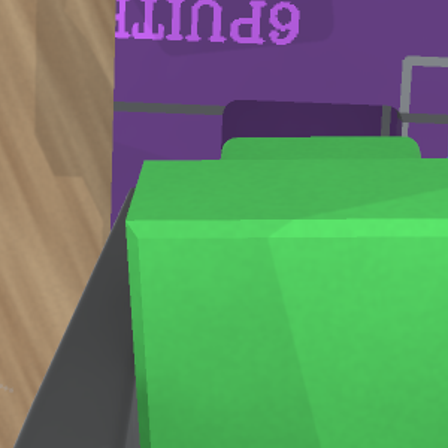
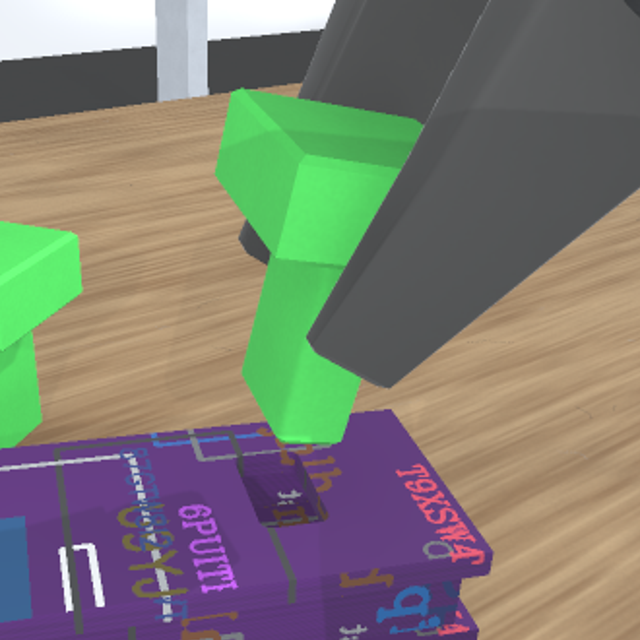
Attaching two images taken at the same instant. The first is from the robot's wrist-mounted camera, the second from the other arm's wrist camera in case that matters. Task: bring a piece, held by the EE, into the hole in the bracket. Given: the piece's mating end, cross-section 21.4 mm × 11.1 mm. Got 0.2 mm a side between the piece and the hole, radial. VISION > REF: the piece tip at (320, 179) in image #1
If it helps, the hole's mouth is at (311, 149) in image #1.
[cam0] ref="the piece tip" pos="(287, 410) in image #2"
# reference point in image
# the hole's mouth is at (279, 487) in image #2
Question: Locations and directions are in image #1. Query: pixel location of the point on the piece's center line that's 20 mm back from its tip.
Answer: (323, 261)
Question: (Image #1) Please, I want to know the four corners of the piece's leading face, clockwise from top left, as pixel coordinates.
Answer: (233, 143), (407, 142), (406, 215), (235, 216)
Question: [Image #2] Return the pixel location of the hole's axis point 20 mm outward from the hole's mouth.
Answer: (284, 380)
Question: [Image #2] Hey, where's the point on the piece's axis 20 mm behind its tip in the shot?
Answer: (320, 296)
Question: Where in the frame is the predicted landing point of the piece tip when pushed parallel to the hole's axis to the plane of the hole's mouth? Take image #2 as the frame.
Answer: (284, 486)
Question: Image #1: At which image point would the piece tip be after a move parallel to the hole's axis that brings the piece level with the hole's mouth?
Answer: (311, 156)
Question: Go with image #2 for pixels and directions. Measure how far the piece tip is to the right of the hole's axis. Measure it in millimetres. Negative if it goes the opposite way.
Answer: +0.8
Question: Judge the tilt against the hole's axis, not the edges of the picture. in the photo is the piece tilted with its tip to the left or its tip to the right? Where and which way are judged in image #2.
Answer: left
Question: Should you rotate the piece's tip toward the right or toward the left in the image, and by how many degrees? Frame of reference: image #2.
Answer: Toward the right, 12°
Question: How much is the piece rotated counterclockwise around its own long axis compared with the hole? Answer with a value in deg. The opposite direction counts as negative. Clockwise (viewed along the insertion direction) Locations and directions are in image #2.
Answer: +4
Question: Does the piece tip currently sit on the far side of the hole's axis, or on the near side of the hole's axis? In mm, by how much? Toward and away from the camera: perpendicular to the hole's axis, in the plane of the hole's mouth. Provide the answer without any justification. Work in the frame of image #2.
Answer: 0.3 mm to the far side
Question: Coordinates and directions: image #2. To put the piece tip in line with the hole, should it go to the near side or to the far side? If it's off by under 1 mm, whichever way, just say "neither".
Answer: neither
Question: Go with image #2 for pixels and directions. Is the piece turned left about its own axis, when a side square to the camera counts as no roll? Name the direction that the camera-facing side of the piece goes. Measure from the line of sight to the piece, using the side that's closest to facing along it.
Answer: no
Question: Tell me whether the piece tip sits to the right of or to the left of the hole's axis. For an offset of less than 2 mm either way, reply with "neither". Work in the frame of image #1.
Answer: neither
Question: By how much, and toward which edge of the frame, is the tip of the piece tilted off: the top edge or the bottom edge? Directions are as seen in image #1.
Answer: 11° toward the top edge
